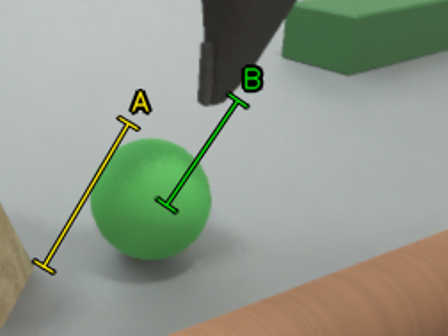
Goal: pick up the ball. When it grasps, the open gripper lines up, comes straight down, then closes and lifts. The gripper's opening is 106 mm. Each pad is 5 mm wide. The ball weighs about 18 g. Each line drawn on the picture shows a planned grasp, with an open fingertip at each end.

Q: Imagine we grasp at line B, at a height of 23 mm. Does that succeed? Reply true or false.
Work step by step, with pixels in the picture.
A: Open fingertips: [166, 205] and [237, 100]
Way in: a finger hits the ball at [161, 171].
Answer: false
